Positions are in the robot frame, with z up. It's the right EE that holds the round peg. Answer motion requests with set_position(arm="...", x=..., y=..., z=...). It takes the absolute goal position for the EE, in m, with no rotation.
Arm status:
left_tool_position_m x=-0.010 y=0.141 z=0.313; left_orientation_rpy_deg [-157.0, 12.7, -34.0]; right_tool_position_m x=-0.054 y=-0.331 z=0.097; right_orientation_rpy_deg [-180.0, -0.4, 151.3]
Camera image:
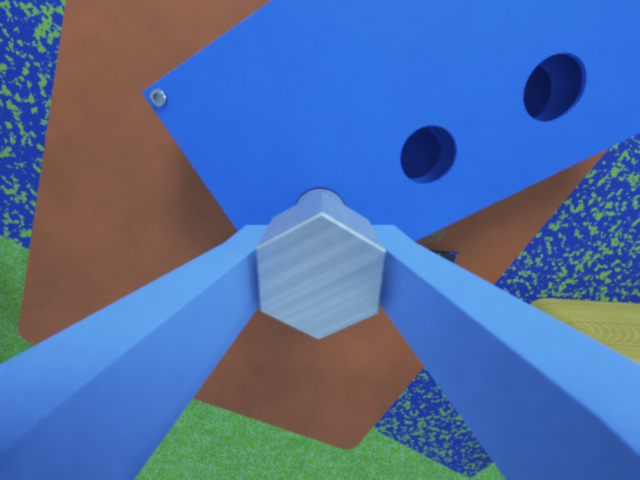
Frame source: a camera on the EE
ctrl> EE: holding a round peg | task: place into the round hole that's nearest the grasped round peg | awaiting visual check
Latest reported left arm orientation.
[-157.0, 12.7, -34.0]

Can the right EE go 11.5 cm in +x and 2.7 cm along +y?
set_position(arm="right", x=0.061, y=-0.304, z=0.097)
